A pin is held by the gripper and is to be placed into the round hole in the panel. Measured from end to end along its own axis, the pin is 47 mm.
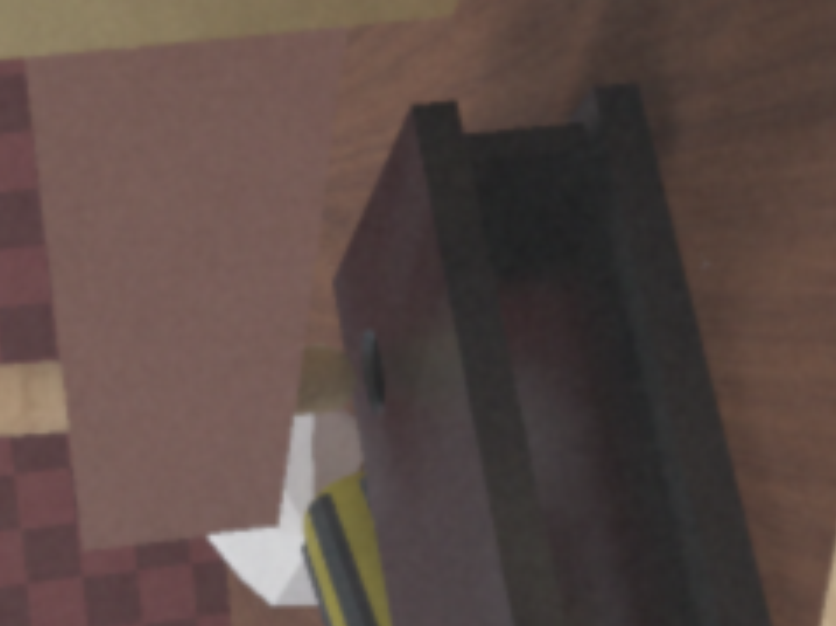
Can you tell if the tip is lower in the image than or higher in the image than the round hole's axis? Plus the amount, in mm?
0.3 mm lower

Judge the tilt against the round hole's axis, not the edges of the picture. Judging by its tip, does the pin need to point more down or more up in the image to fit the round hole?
up

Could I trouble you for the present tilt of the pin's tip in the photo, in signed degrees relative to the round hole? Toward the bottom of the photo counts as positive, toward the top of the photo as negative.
+3°

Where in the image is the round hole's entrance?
[372, 372]

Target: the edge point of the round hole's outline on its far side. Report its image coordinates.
[364, 373]

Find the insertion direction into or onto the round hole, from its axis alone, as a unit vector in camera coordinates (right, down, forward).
[0.99, -0.11, 0.08]

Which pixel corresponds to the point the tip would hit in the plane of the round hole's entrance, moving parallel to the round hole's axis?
[371, 375]

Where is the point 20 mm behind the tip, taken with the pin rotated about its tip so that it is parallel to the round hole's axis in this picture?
[188, 395]

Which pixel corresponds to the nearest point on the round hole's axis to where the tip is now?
[355, 374]
